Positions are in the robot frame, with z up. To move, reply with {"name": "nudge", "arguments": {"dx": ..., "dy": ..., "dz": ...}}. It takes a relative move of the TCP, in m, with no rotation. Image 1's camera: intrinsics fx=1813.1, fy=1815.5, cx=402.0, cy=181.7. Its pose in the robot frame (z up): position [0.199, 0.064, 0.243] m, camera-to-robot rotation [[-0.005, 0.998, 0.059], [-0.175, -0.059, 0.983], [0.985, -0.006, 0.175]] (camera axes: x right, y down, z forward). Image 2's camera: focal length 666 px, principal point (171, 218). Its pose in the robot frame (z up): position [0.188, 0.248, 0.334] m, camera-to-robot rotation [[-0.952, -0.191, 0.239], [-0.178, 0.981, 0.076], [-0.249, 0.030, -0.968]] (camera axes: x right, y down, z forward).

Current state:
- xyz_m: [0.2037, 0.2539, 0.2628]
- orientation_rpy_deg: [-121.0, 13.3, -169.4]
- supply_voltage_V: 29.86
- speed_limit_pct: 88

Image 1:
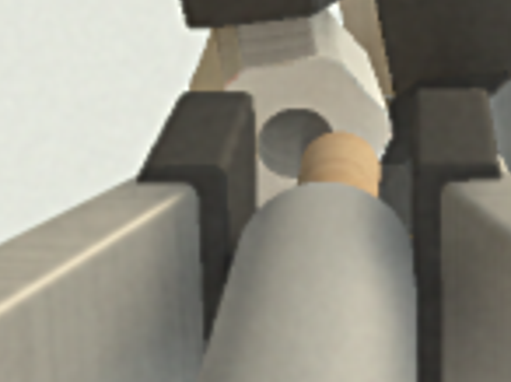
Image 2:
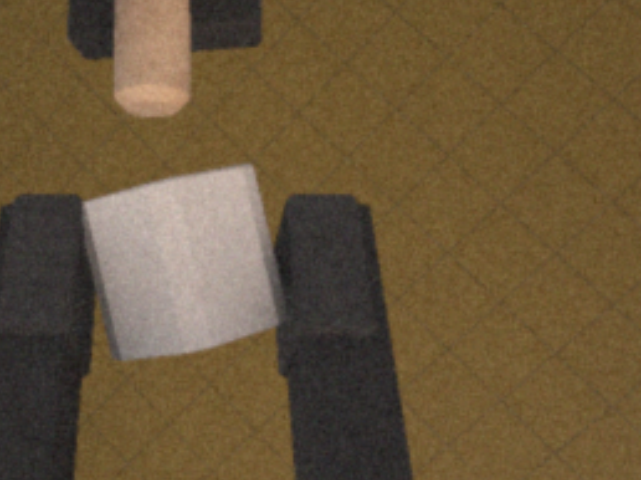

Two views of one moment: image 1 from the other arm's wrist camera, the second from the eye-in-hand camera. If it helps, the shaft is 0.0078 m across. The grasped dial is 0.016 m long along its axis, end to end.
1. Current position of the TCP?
[0.2037, 0.2539, 0.2628]
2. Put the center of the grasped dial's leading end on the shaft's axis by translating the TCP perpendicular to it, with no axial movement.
{"name": "nudge", "arguments": {"dx": 0.0004, "dy": -0.0008, "dz": 0.0048}}
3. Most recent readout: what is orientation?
[-121.0, 13.3, -169.4]
